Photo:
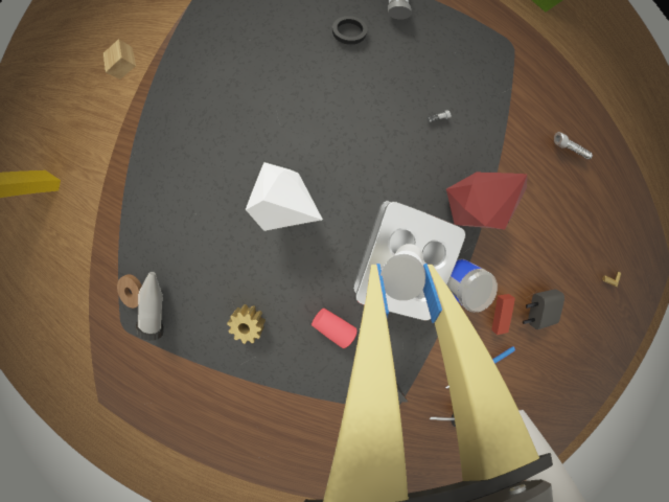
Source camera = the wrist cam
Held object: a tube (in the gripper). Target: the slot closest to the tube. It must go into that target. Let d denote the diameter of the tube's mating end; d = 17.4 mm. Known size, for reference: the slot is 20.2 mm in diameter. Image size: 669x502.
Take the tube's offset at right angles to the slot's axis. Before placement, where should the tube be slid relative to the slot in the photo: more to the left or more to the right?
It should be slid more to the right.
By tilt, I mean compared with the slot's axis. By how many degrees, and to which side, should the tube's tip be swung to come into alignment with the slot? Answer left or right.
21.4 degrees, left
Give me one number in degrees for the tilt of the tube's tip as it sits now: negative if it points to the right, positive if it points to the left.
-21.4°
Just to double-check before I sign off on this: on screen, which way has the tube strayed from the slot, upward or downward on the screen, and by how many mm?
Downward, 3.3 mm
